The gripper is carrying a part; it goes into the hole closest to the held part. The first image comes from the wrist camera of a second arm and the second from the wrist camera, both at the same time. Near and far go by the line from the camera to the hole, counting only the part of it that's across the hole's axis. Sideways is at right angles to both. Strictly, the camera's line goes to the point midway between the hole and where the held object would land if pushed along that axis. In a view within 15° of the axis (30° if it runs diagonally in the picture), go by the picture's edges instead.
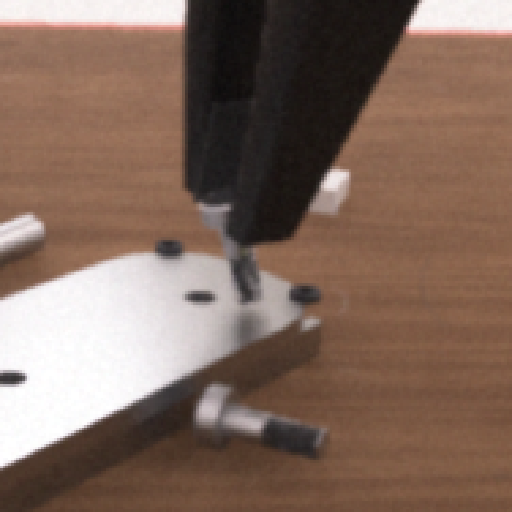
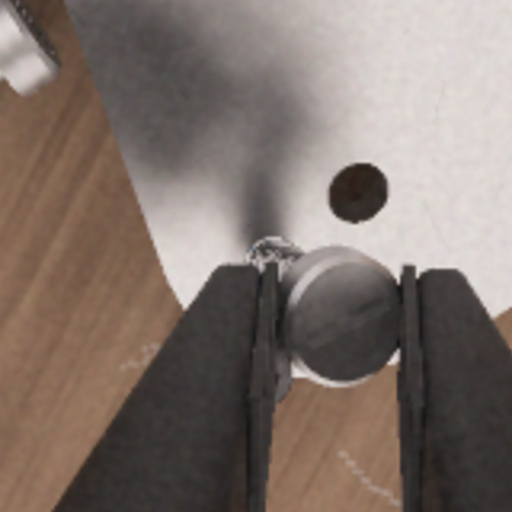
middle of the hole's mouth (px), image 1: (200, 297)
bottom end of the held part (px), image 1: (250, 298)
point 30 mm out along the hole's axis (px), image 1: (205, 154)
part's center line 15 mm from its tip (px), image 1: (234, 230)
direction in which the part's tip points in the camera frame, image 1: [0.23, 0.86, 0.45]
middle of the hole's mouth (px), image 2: (358, 193)
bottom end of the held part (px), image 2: (271, 265)
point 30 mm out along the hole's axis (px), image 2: (452, 345)
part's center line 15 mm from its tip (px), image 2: (320, 301)
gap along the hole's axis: 2.2 mm
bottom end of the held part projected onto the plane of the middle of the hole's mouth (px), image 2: (267, 254)
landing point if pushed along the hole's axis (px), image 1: (249, 308)
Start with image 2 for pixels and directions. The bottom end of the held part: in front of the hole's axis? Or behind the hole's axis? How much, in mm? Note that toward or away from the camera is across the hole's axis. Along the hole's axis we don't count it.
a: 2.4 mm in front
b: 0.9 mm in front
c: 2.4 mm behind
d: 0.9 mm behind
d
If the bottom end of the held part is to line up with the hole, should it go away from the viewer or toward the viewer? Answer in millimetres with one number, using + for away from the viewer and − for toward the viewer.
-0.9
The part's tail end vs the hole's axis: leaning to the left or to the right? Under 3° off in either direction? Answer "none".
right
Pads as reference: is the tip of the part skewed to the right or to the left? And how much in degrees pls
20.2° left
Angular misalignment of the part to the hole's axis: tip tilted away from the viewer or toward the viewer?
away
